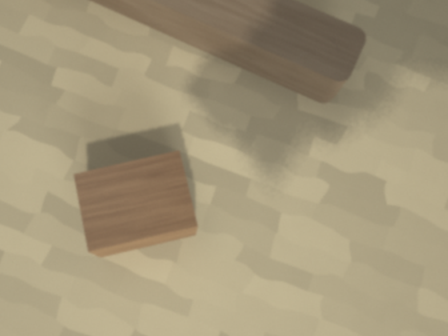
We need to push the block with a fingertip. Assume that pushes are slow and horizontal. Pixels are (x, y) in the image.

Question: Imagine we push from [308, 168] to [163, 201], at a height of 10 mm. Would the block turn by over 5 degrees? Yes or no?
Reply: No
